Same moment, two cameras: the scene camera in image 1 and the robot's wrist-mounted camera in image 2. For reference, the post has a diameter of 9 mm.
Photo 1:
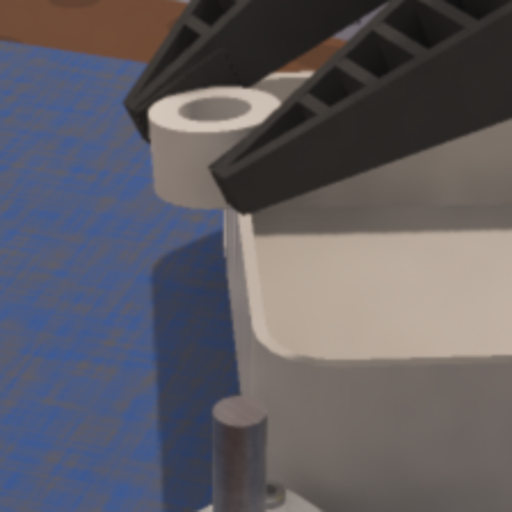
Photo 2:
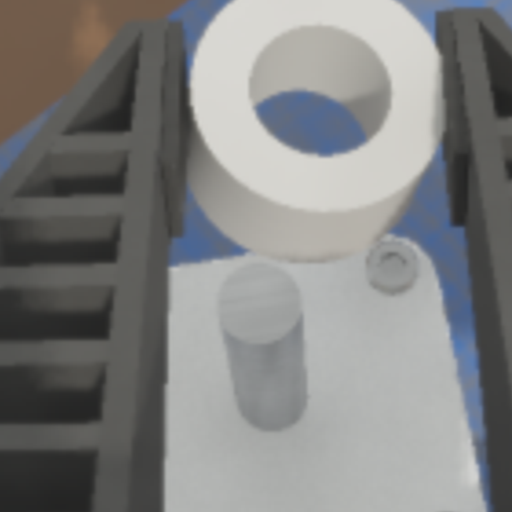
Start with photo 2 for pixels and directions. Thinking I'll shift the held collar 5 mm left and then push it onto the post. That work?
Not yet. Swing the held collar's rear end 7.8 degrees left, pivoting on its lower end. Then make that move, and push it straight on.
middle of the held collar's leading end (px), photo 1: (220, 186)
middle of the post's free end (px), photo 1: (240, 411)
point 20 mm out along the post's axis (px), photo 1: (240, 307)
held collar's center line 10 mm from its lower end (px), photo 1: (215, 125)
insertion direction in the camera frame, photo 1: [-0.03, 0.84, 0.54]
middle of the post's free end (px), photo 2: (259, 303)
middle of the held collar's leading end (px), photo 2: (302, 151)
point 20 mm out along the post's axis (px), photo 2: (250, 238)
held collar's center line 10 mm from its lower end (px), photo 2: (316, 103)
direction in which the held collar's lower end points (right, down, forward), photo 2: [-0.10, 0.41, 0.91]
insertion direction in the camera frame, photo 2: [0.04, 0.42, 0.91]
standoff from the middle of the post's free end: 40 mm
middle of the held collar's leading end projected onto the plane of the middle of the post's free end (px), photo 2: (309, 296)
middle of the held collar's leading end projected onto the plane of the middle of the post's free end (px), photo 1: (220, 396)
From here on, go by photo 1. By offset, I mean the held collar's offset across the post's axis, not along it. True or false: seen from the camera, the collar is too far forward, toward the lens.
False
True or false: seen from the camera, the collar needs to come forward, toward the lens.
True
